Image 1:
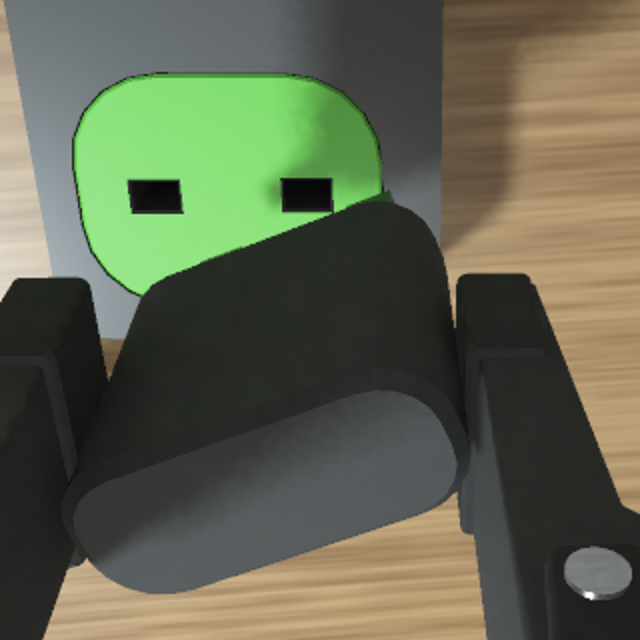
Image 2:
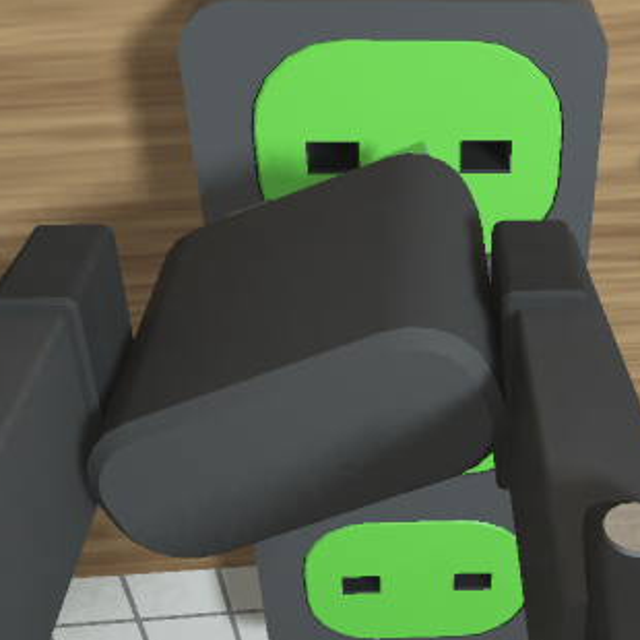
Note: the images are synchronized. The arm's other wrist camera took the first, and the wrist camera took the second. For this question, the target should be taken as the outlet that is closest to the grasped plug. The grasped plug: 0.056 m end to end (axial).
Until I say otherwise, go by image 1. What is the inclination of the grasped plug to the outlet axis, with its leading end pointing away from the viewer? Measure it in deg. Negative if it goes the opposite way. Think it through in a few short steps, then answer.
Leading end at (299, 236)
50 mm back along its center line: (269, 459)
If it were straight, that would be at (268, 427)
The difference has a component of 31.7 px away from the viewer
At about 8.79 px/mm, that's 31.7 / 8.79 = 3.6 mm
Its rear end leans asin(3.6 / 50) = 4° that way, so its leading end points toward the viewer
Answer: -4

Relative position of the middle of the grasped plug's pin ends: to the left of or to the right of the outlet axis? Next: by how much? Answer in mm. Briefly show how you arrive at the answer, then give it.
Leading end at (299, 236), outlet at (231, 196)
Gap along the axis ≈ 12.0 mm
Pushed straight in, it lands at (304, 207)
Its miss has a component of 73.5 px to the right
Scale that way ≈ 6.94 px/mm
Offset = 73.5 / 6.94 = 10.6 mm
Answer: right, 10.6 mm

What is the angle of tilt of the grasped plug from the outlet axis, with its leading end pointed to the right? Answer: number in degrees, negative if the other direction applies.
-1

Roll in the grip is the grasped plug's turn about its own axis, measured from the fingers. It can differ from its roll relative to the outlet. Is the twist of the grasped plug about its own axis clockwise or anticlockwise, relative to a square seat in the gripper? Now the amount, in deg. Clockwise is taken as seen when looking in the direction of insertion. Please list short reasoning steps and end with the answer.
Across its leading end, its midline runs from (207, 271) to (395, 201)
Square in the fingers, that would run from (195, 237) to (402, 236)
So it's rolled about 22° anticlockwise
Answer: anticlockwise, 22 degrees

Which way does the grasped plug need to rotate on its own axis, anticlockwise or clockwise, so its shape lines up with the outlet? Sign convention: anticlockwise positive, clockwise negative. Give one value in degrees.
-22

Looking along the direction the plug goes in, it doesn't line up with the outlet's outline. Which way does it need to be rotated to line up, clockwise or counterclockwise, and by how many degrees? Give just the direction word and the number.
clockwise 22
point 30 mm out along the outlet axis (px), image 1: (202, 277)
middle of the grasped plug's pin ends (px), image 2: (330, 188)
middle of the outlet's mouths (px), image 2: (409, 157)
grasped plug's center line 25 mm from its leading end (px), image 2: (318, 284)
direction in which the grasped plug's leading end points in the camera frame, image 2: [-0.07, -0.54, 0.84]
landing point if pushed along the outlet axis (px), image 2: (335, 146)
